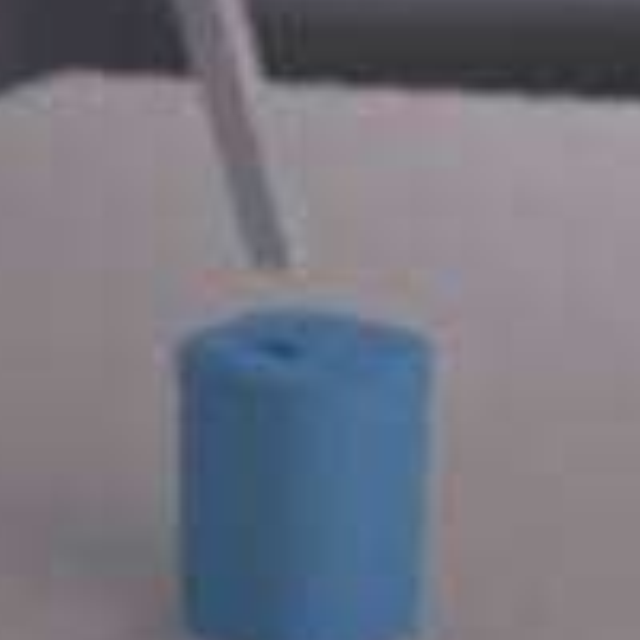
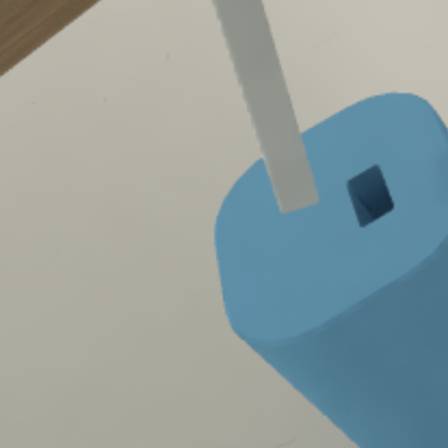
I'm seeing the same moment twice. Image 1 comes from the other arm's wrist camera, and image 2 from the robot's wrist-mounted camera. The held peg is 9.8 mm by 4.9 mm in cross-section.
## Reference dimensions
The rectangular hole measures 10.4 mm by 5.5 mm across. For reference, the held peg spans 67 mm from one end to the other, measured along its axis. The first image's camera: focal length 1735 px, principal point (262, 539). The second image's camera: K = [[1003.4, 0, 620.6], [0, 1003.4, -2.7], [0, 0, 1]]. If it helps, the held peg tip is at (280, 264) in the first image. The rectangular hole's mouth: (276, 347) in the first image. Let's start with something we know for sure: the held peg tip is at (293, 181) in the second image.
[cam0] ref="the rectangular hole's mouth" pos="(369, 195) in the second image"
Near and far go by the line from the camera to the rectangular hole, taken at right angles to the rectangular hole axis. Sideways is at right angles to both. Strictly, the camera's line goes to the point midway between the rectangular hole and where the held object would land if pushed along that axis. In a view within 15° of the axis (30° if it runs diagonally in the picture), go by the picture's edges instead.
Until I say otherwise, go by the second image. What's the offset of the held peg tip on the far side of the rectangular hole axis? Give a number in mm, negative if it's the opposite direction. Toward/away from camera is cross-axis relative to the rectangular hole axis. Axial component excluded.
-2.6
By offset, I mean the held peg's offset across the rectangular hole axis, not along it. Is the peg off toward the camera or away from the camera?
toward the camera
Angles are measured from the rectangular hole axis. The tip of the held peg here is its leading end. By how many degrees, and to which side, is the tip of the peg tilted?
15° to the left
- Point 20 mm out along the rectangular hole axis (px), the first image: (277, 230)
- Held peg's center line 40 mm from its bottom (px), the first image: (217, 38)
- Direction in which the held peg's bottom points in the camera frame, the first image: [0.26, 0.81, 0.52]
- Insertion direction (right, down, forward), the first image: [-0.01, 0.92, 0.39]
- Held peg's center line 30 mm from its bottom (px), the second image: (239, 6)
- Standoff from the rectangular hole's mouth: 12.6 mm
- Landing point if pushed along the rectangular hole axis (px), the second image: (339, 235)
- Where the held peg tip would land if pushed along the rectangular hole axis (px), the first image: (279, 335)
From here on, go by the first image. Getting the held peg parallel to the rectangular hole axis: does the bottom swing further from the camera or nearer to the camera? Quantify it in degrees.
Nearer, 10 degrees
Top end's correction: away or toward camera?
away
